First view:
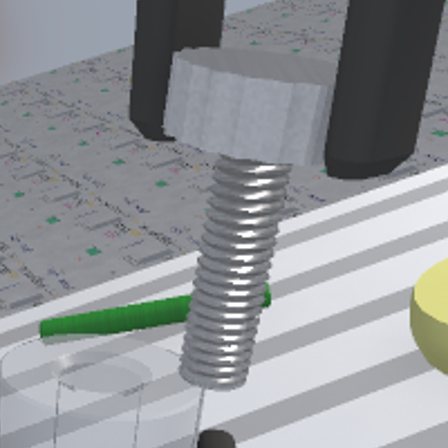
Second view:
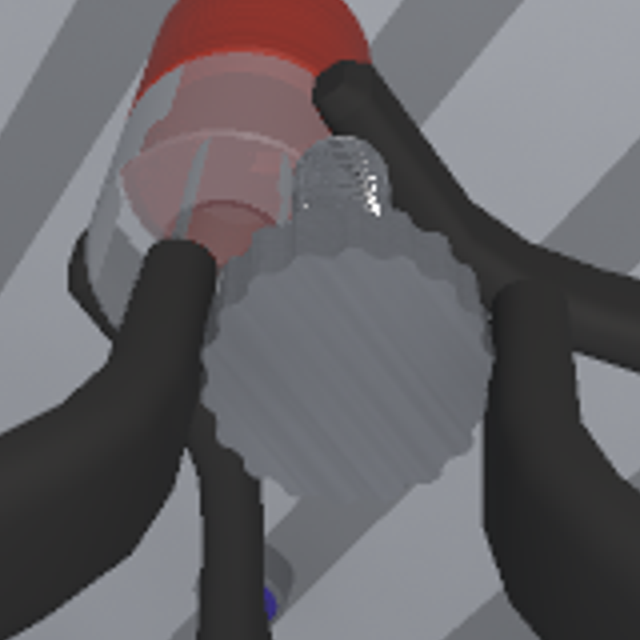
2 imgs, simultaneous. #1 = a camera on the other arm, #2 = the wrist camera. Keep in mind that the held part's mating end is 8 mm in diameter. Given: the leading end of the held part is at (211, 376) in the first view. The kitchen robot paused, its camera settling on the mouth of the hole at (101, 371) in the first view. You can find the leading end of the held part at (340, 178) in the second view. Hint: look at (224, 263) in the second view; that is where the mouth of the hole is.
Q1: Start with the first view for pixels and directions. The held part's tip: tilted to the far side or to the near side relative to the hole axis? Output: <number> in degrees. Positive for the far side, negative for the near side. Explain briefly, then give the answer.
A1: If it were straight, the held part would be seen about 67° from end-on
It's seen about 66° from end-on
Its tail end leans 67 - 66 = 1° to the near side, so its tip points to the far side
=> 1

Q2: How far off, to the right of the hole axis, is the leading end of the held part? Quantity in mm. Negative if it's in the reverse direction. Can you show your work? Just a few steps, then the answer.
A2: Tip at (211, 376), hole at (101, 371)
Gap along the axis ≈ 0.3 mm
Pushed straight in, it lands at (211, 378)
Its miss has a component of 110.0 px right
Scale that way ≈ 8.9 px/mm
Offset = 110.0 / 8.9 = 12.4 mm
=> 12.4

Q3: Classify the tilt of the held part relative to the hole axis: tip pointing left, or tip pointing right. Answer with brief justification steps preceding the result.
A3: Tip at (211, 376)
30 mm back along its center line: (266, 99)
If it were straight, that would be at (255, 97)
The difference has a component of 10.2 px right
At about 10.32 px/mm, that's 10.2 / 10.32 = 1.0 mm
Its tail end leans asin(1.0 / 30) = 2° that way, so its tip points left
=> Left

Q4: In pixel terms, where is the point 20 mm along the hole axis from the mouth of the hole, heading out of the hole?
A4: (119, 193)

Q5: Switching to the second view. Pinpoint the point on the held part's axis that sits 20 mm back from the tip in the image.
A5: (344, 290)

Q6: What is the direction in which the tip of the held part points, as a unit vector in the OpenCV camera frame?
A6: [0.04, -0.46, 0.89]

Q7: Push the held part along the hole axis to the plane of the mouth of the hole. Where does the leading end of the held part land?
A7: (340, 177)

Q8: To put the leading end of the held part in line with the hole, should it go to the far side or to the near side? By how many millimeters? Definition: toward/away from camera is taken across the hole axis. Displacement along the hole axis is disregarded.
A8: Far side, 9.1 mm
